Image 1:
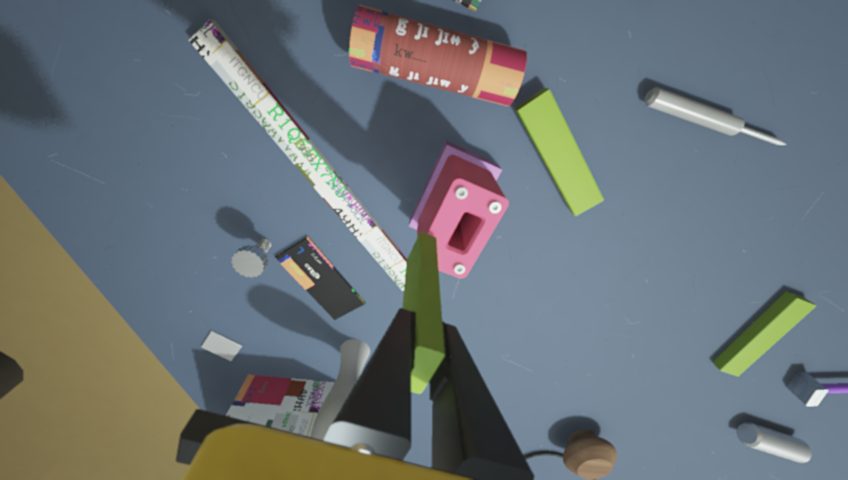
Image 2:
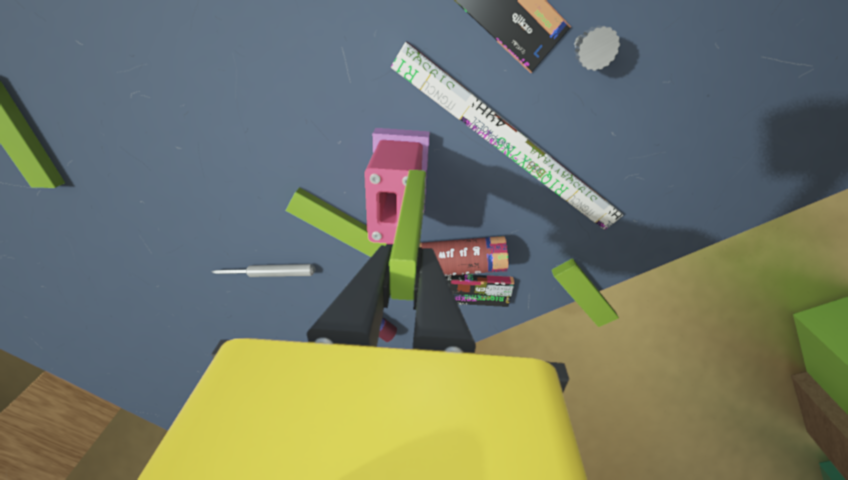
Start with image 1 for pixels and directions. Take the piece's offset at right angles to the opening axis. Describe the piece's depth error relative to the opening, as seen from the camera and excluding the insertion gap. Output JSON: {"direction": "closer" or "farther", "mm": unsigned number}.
{"direction": "farther", "mm": 6.0}

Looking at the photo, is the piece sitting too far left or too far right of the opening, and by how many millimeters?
Too far left, 22.0 mm
